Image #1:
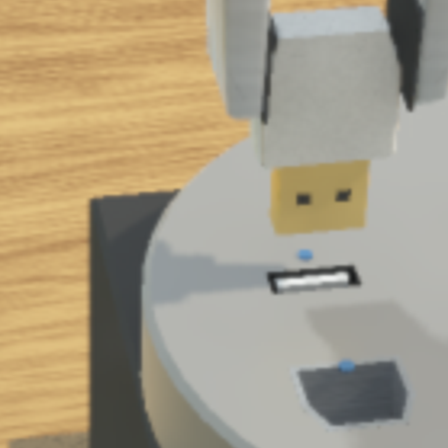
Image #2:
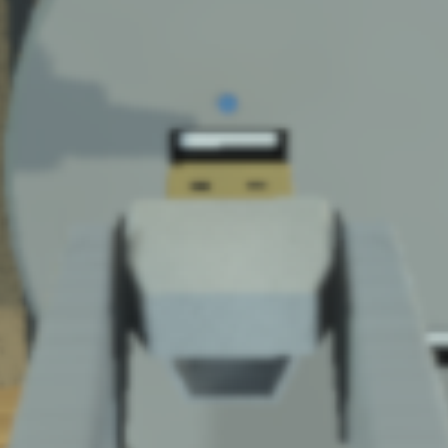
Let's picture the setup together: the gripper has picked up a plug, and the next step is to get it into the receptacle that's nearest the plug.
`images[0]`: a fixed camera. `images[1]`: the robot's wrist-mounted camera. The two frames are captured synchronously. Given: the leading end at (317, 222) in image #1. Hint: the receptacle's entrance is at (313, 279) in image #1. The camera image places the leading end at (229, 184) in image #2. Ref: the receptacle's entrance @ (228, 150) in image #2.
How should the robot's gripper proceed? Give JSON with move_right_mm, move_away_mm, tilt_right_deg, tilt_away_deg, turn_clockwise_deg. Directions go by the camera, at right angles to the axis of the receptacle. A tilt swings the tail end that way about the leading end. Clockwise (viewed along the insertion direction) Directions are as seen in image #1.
{"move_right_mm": 0.0, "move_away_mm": 0.0, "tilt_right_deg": 0, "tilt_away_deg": 0, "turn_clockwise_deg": 0}
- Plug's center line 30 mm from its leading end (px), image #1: (328, 28)
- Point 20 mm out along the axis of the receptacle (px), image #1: (321, 155)
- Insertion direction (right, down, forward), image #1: [-0.03, 0.88, 0.48]
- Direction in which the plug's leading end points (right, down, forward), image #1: [-0.03, 0.88, 0.48]
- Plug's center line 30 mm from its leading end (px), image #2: (230, 319)
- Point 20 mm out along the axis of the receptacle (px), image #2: (229, 227)
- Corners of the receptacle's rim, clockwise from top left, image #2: (168, 129), (288, 128), (288, 170), (169, 171)
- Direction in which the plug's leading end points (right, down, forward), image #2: [-0.01, -0.48, 0.88]
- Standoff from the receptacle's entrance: 9.3 mm
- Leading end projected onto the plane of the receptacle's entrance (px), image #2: (228, 150)
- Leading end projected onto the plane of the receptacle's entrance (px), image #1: (313, 279)
